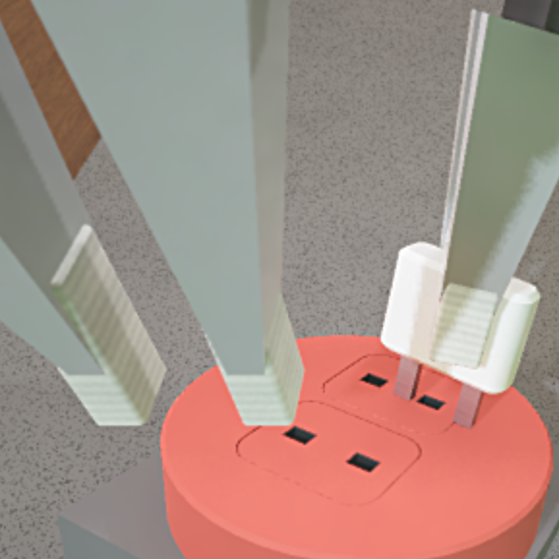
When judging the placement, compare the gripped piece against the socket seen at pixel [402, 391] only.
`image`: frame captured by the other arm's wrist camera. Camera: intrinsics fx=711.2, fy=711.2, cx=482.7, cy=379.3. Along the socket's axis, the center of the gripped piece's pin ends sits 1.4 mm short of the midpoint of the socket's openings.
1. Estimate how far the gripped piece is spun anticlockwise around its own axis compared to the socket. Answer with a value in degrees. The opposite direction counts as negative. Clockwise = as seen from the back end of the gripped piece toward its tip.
1.0

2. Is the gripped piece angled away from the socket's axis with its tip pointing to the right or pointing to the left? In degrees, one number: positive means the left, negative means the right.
6.3

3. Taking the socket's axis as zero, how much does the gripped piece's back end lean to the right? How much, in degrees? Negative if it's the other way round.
6.3

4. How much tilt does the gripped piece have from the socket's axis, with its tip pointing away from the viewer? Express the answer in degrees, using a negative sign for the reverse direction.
-2.5

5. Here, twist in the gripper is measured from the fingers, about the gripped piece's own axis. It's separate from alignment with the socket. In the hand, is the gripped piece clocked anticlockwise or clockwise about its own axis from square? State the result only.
Clockwise

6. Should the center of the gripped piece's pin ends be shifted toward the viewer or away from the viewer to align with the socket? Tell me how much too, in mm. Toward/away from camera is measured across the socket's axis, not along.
11.6 mm away

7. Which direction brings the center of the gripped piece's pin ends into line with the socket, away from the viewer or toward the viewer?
Away

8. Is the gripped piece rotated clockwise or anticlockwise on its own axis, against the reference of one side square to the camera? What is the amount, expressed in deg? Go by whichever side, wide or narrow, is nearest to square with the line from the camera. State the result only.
19.5° clockwise
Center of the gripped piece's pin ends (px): x=433, y=410
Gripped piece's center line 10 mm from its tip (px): x=440, y=383
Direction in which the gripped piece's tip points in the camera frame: [-0.26, 0.86, 0.44]
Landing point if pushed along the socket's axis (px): x=432, y=413
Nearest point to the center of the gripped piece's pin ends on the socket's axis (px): x=402, y=387
